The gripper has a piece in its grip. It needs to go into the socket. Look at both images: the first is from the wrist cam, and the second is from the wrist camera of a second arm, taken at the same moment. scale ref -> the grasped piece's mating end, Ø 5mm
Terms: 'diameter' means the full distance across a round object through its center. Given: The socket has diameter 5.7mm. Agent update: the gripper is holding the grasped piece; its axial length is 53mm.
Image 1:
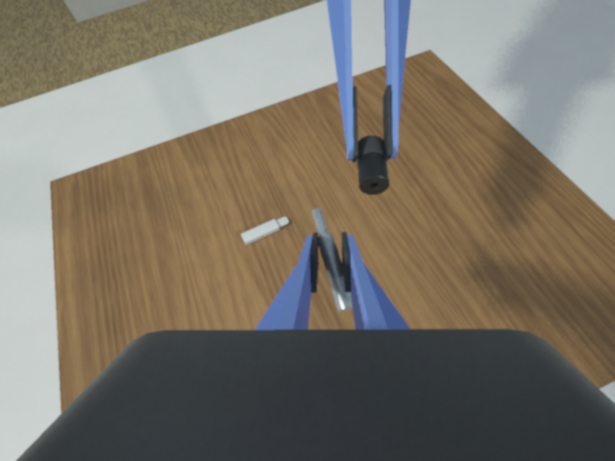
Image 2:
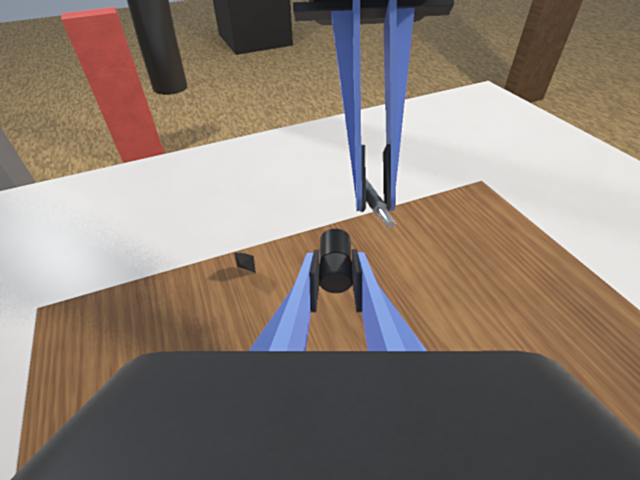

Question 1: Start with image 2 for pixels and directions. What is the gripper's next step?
Tilt the piece's back end 16 degrees right and 6 degrees toward the camera, pivoting on its leading end. Move the piece 30 mm left and 5 mm toward the camera. Then push it straight in.

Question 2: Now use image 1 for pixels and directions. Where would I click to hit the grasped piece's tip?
(316, 210)

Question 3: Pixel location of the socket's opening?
(374, 186)

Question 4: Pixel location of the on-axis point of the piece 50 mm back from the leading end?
(344, 302)

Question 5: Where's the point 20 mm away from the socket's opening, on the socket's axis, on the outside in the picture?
(377, 217)

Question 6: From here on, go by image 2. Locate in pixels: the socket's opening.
(335, 239)

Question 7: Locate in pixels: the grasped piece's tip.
(391, 224)

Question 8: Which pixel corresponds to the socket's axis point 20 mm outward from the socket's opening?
(334, 214)

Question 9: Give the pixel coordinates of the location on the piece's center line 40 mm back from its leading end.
(366, 190)

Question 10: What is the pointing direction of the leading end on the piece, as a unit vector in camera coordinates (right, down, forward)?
[0.23, 0.59, -0.78]

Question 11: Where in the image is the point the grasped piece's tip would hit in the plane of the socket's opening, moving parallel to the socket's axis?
(393, 241)

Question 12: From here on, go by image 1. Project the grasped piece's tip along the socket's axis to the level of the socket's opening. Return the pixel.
(316, 190)
